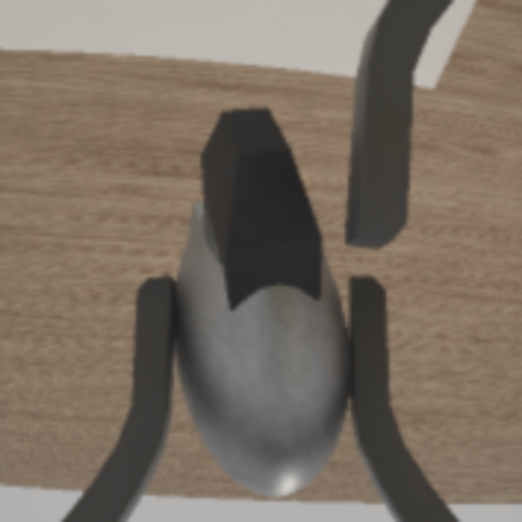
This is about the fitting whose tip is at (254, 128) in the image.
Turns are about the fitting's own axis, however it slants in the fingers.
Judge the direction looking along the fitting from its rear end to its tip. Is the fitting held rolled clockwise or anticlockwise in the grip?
Clockwise
